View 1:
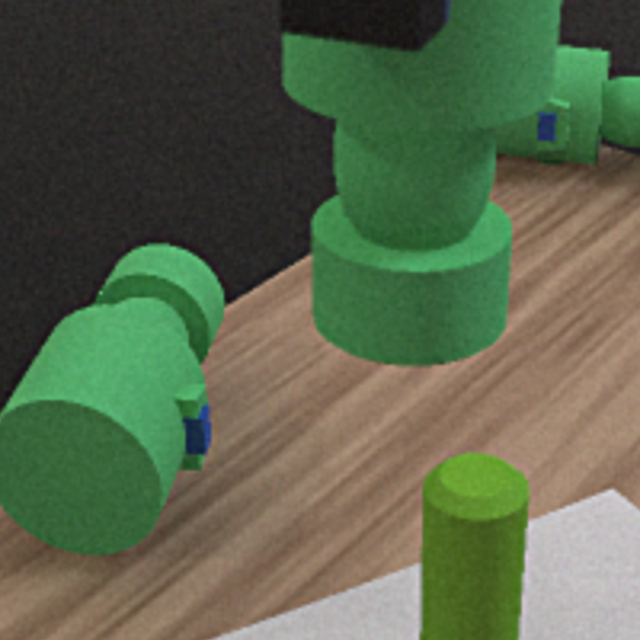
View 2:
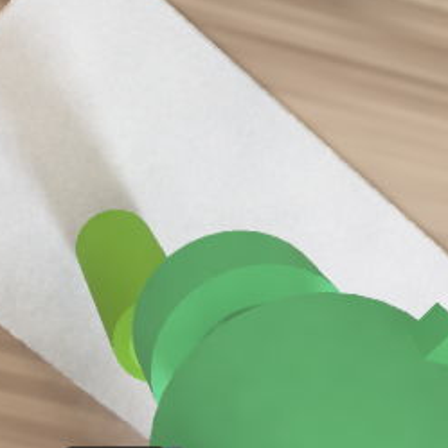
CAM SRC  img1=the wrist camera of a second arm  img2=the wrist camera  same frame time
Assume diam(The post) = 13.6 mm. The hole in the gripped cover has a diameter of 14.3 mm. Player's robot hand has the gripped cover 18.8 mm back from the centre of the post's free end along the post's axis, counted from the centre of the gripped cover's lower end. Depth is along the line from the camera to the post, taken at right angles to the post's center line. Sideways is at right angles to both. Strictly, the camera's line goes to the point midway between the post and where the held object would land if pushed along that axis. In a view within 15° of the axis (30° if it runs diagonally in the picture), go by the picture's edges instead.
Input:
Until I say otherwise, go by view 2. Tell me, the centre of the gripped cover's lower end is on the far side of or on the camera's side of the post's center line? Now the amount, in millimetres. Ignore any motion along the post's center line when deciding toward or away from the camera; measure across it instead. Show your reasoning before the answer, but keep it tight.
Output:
View 2: leading end at (230, 323), post at (163, 345)
View 1: leading end at (409, 316), post at (477, 474)
Let g be the gap along the axis, d the offset away from view 2's camera, and s the offset to the right in view 2
s ≈ 8.7 mm
In view 2 it looks 1.2 mm out along the axis: 0.43 g + 0.9 d - 0.05 s = 1.2
In view 1 it looks 18.9 mm out along the axis: 0.81 g + 0.17 d + 0.56 s = 18.9
Solving: g = 18.8 mm, d = -7.2 mm
=> 7.2 mm to the camera's side

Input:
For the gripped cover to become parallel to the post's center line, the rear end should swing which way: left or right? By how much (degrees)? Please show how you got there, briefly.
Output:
Leading end at (230, 323)
30 mm back along its center line: (305, 436)
If it were straight, that would be at (305, 436)
The difference has a component of 0.1 px right
At about 10.43 px/mm, that's 0.1 / 10.43 = 0.0 mm
Its rear end leans asin(0.0 / 30) = 0° that way
=> 0°
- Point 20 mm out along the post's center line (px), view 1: (484, 338)
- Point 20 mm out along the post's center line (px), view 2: (194, 407)
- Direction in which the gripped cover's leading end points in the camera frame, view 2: [-0.02, -0.35, 0.94]
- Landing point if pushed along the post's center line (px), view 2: (196, 272)
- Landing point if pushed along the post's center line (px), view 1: (406, 442)

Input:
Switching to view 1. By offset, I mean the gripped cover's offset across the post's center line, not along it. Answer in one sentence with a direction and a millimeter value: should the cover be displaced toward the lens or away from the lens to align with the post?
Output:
It should be displaced 6.6 mm toward the lens.

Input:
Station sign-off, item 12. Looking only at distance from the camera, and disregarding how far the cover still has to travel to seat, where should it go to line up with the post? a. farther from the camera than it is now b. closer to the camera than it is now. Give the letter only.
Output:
b

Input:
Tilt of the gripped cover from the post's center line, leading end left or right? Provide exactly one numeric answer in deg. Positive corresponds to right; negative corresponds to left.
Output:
0
